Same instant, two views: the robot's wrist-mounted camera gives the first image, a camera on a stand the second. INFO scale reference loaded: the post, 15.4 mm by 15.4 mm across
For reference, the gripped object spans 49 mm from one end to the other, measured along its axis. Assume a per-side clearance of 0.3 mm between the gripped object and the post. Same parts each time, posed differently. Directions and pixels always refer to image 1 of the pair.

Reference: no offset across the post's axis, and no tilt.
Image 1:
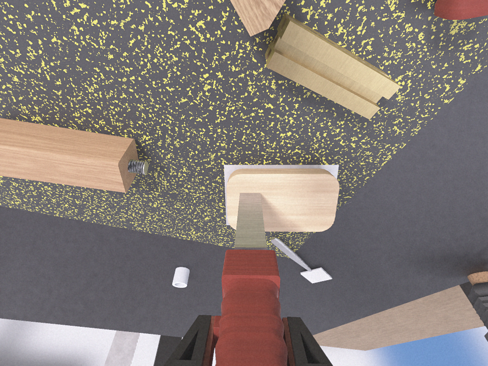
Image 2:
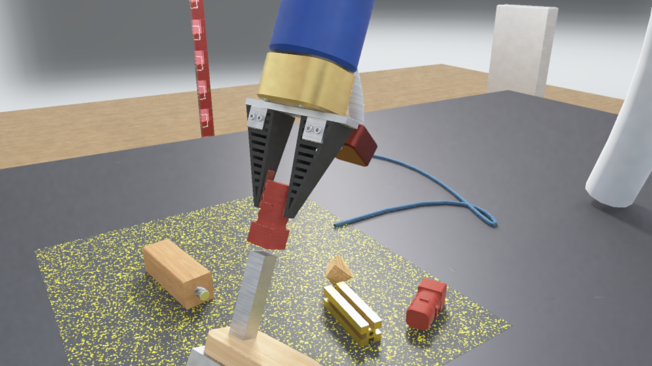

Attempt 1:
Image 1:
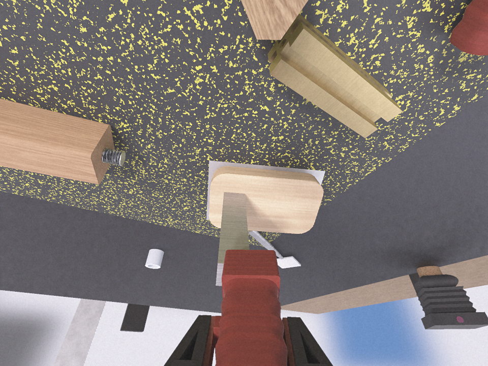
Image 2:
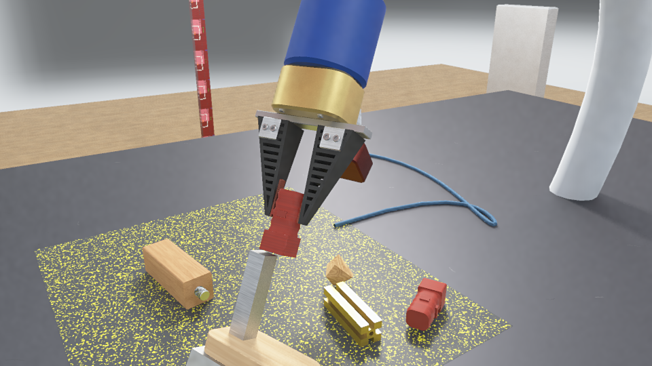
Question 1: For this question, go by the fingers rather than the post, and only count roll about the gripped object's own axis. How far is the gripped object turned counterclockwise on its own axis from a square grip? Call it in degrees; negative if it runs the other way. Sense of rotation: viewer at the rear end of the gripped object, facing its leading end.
0

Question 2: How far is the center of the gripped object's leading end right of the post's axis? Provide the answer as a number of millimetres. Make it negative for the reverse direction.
8.5

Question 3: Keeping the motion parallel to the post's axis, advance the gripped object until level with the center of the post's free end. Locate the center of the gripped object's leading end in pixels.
(250, 266)

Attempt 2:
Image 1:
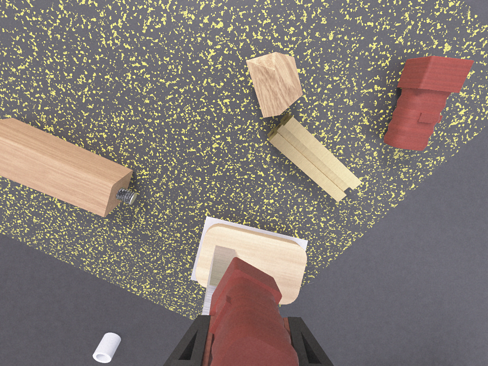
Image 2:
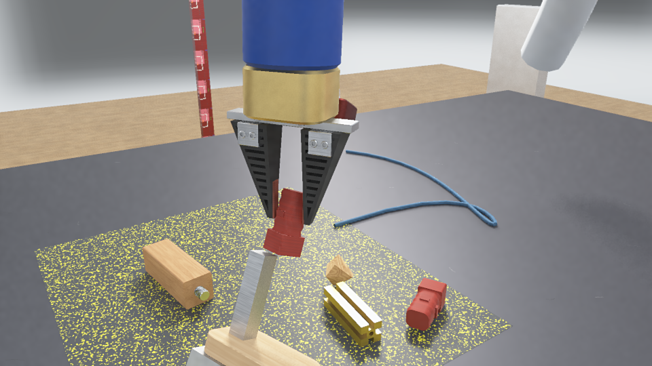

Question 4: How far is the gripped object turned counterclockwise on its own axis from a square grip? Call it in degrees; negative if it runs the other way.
-30

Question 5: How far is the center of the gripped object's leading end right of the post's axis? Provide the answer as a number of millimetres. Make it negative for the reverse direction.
10.9

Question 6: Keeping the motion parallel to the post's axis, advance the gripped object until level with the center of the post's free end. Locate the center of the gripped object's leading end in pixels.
(242, 285)
